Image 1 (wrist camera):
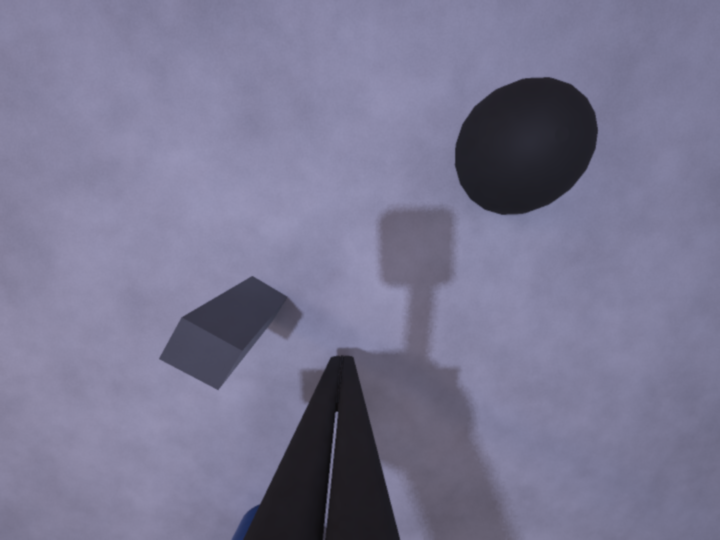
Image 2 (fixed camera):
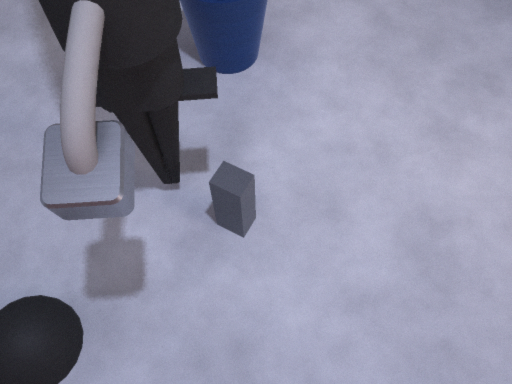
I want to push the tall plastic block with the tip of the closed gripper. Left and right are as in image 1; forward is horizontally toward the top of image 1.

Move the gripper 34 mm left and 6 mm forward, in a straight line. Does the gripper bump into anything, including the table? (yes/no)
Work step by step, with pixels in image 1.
Path of the gripper's tip: (342, 358) to (286, 349)
Height above the table: 15 mm to 15 mm
Nothing is in the way.
Answer: no

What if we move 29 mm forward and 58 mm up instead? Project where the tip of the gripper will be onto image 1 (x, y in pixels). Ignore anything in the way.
(332, 370)

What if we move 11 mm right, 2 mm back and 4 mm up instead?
(359, 364)

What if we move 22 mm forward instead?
(341, 325)

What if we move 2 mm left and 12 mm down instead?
(340, 349)
